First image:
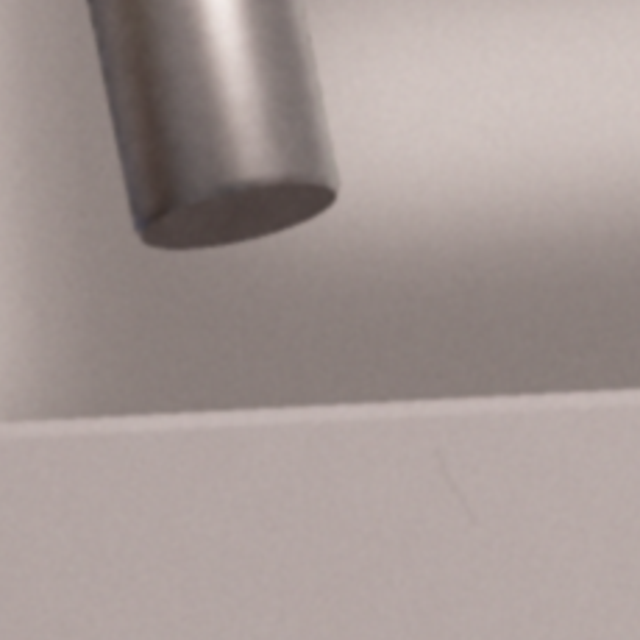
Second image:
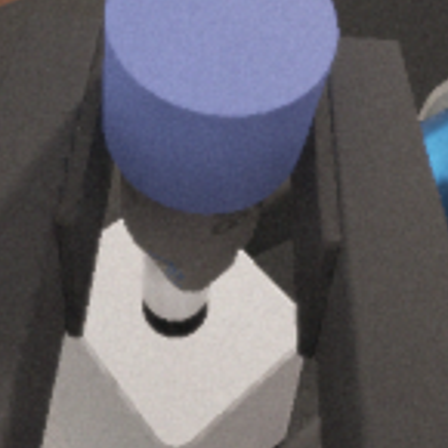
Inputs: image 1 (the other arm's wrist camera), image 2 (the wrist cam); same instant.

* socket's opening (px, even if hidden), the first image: (291, 433)
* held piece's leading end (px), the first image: (239, 217)
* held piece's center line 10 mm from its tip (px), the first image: (202, 36)
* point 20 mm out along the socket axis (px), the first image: (275, 50)
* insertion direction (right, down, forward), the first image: [0.05, 0.99, 0.11]
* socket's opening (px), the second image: (175, 305)
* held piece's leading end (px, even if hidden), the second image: (175, 284)
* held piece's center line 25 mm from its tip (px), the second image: (187, 215)
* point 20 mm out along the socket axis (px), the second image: (178, 237)
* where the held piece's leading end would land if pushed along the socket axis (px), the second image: (173, 323)
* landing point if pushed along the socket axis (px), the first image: (248, 438)
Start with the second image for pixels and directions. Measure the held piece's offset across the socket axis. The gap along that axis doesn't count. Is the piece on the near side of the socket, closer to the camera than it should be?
Yes
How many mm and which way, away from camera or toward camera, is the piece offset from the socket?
3 mm toward the camera.
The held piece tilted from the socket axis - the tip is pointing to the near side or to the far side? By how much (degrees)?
far side, 10°
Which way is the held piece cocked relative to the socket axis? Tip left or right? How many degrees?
left, 3°
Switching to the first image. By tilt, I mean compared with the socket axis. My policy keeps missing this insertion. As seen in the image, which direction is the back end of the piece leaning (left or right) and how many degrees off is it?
Left, 9 degrees
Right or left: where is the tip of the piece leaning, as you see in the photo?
right
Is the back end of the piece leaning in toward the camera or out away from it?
away
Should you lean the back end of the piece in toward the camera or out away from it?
toward
